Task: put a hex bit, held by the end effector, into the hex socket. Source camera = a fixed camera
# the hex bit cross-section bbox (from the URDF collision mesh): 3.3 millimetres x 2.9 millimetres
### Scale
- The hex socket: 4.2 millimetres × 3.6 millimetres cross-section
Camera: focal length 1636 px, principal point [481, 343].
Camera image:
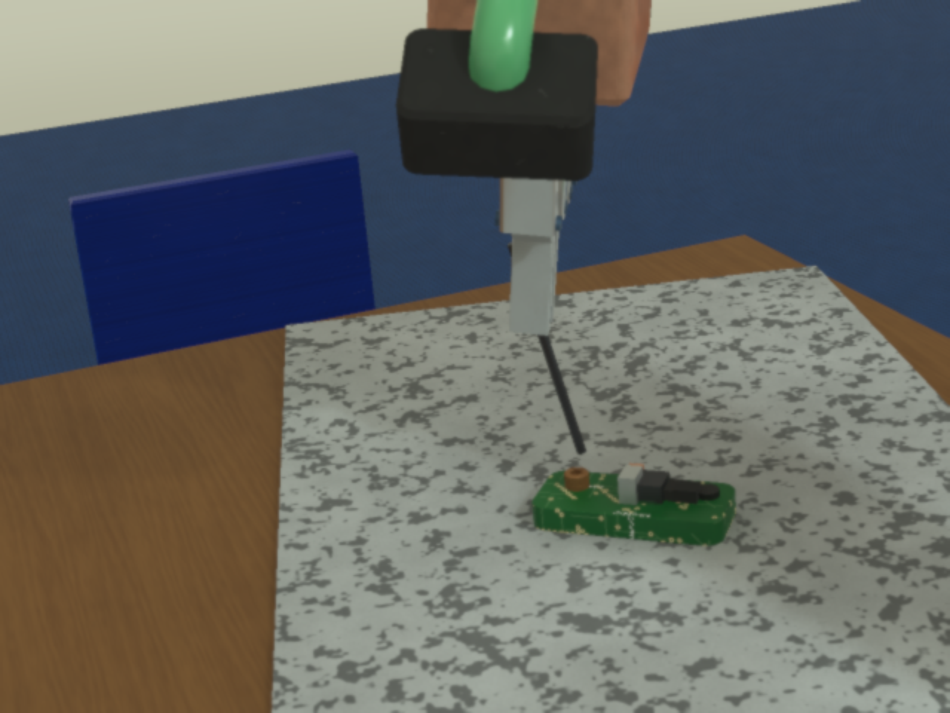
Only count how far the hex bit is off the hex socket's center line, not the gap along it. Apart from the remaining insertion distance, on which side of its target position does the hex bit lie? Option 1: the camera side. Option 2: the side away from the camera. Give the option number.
2
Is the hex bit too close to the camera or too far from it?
Too far
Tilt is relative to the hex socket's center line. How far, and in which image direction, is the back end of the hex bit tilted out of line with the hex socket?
14° to the left
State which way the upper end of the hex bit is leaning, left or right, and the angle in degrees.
Left, 14 degrees
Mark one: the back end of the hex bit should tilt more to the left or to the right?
right
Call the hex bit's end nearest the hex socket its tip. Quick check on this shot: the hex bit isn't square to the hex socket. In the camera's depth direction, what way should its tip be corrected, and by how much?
Away from the camera, 5°
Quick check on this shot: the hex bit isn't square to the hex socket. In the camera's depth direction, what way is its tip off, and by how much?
Toward the camera, 5°
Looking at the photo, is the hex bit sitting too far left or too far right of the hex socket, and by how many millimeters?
Too far right, 2.2 mm
